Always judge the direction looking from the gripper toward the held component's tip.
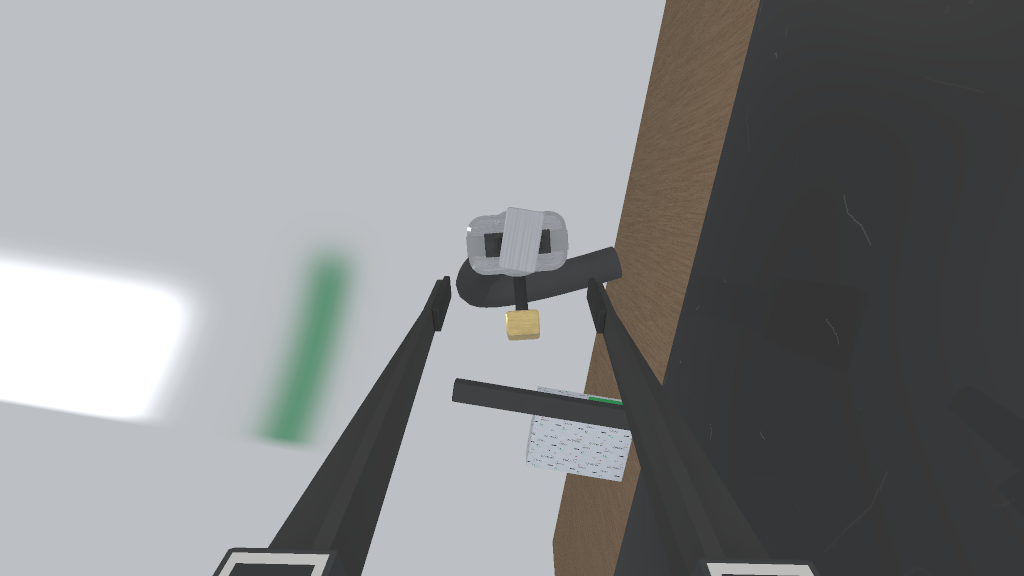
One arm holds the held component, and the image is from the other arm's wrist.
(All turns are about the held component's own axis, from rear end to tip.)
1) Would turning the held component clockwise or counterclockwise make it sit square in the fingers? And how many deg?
Clockwise, 13 degrees
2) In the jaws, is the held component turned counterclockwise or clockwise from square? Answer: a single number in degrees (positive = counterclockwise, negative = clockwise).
13
